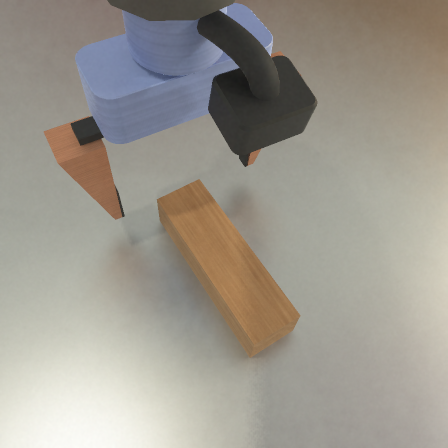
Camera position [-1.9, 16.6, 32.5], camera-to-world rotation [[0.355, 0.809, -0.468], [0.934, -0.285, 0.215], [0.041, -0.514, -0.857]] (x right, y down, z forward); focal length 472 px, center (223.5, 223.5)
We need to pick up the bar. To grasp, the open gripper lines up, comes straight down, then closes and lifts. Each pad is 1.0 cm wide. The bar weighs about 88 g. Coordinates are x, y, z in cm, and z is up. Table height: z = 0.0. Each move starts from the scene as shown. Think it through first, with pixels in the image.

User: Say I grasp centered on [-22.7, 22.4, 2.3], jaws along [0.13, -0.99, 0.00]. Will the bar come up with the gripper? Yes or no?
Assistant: Open fingertips: [122, 211] and [241, 162]
Their height above the table: 2.3 cm
Way in: clear.
The fingers overlap it by 0.8 cm from their tips.
They meet a corner or a slope.
That's too steep for friction to hold.
Answer: No

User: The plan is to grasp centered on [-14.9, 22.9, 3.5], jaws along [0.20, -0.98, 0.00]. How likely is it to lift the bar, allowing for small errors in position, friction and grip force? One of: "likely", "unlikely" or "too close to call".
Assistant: Open fingertips: [158, 298] and [286, 227]
Their height above the table: 3.5 cm
Way in: clear.
Between the pads: nothing. They close 0.4 cm short of it.
Answer: unlikely
